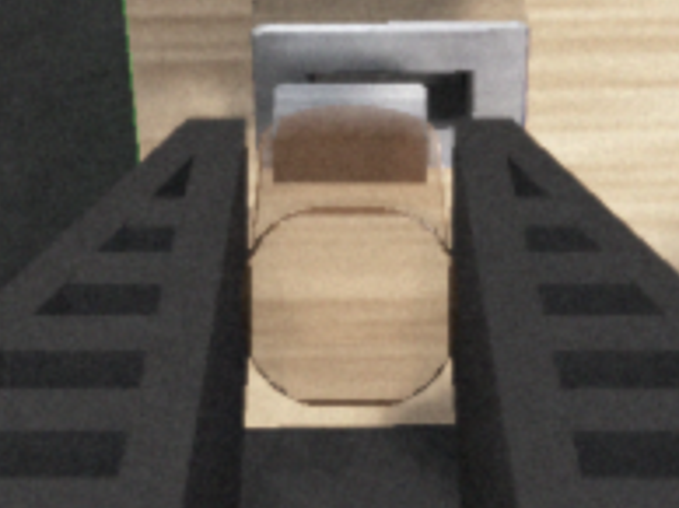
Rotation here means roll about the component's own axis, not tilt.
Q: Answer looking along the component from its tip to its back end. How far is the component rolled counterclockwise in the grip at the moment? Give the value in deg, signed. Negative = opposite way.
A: 0
